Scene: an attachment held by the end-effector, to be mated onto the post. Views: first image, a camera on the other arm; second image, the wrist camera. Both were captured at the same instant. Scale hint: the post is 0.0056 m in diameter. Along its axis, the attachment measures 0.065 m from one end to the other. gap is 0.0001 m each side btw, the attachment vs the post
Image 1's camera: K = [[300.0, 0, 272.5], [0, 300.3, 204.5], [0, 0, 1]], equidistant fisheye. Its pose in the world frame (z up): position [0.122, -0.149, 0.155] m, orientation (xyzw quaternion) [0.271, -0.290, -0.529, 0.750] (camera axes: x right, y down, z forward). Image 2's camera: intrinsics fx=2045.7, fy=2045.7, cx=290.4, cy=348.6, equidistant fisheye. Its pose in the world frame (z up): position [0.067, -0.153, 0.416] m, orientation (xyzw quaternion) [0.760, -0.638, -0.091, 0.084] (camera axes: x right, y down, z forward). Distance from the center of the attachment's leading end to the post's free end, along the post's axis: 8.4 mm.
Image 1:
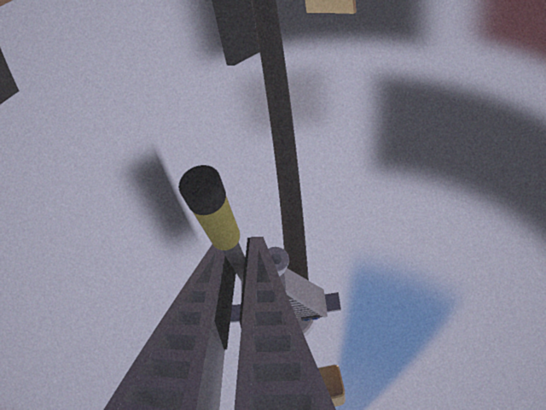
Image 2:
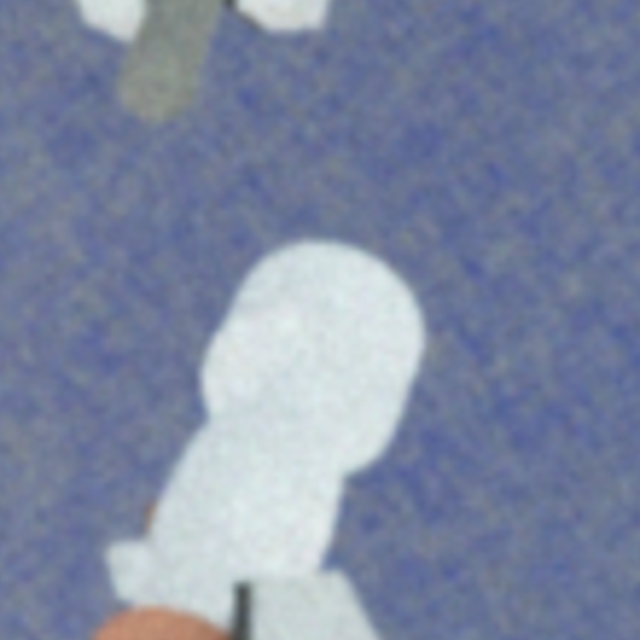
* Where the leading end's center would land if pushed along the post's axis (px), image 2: (337, 266)
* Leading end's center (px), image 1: (275, 258)
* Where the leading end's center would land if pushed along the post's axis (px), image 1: (275, 253)
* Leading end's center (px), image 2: (329, 324)
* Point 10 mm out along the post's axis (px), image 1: (253, 290)
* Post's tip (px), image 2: (154, 91)
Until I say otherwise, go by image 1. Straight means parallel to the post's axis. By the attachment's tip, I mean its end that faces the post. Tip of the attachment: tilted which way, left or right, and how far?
9° to the right
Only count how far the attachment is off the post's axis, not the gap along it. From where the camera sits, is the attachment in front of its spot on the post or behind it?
behind
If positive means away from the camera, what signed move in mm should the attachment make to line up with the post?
-12 mm
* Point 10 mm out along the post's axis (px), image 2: (133, 152)
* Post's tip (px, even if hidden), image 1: (251, 285)
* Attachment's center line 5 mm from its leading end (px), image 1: (274, 262)
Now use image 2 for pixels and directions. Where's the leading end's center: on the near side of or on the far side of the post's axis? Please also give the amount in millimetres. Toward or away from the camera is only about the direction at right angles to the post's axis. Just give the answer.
Far side, 11 mm
